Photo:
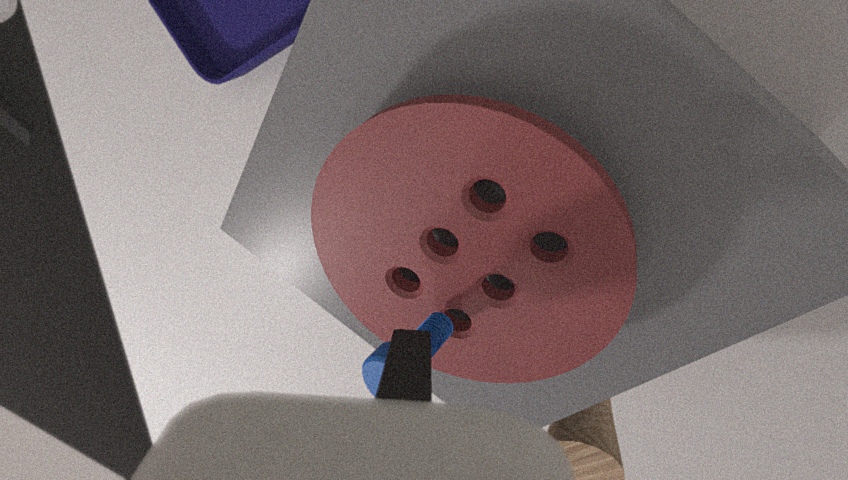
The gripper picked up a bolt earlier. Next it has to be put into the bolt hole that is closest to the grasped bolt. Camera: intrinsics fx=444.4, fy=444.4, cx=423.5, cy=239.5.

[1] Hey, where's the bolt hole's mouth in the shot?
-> (455, 323)

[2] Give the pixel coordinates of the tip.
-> (441, 323)

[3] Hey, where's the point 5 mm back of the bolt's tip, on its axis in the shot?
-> (434, 331)

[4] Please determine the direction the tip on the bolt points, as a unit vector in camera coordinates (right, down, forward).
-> [0.52, -0.40, 0.75]

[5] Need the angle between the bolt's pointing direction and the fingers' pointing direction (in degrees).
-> 28 deg

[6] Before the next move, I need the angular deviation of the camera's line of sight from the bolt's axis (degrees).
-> 47 deg

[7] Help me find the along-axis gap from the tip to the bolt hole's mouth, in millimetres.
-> 4.5 mm

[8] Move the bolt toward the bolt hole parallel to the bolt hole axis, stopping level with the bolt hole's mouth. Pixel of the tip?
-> (445, 314)

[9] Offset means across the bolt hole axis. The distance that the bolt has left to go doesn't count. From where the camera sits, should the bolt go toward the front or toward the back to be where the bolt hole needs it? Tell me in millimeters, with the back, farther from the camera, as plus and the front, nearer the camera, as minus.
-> +1.9 mm

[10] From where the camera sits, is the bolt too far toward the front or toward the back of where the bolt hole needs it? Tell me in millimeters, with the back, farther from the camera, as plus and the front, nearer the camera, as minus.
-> -1.9 mm

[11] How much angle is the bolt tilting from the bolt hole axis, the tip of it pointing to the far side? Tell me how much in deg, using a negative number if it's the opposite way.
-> 3

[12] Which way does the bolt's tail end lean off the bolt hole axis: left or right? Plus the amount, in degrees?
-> left, 12 deg

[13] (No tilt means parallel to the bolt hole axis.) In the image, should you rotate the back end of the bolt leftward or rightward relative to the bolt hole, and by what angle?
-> Rightward, 12°

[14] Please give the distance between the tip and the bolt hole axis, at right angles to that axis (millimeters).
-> 4.8 mm
